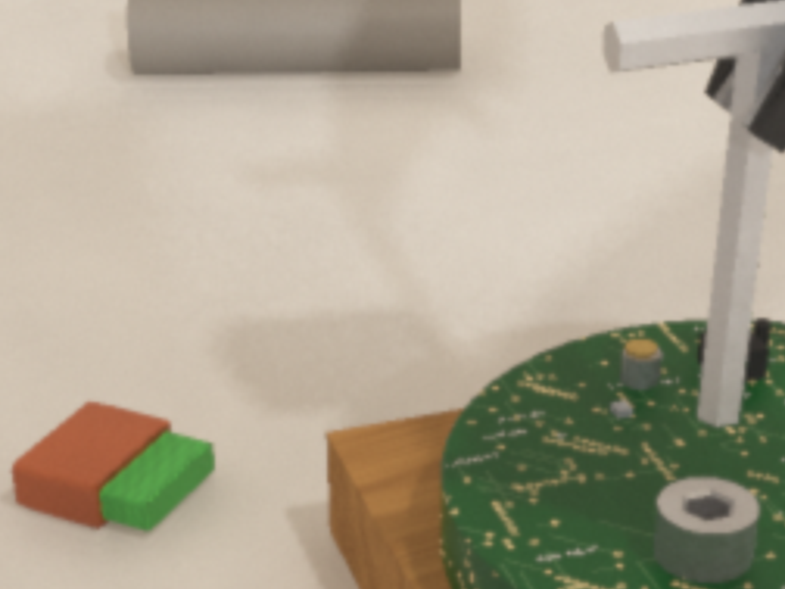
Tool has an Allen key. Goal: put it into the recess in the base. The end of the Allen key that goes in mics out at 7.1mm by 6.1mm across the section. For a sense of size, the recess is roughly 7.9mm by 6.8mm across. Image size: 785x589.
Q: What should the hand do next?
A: Tilt the Allen key's rear end 3° away from the camera, pivoting on its tip. Then push it straight in.

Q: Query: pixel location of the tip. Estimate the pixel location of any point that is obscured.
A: [718, 416]

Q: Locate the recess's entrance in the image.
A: [708, 505]

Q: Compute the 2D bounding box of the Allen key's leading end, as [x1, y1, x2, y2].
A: [700, 406, 736, 426]

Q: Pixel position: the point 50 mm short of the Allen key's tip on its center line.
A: [754, 112]

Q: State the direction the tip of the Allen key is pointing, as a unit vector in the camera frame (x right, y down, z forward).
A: [0.01, 0.79, 0.61]

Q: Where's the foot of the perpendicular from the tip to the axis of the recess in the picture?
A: [718, 416]

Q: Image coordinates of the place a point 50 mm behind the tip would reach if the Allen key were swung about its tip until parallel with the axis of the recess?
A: [752, 105]

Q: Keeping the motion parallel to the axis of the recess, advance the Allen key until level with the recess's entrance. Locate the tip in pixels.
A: [708, 504]
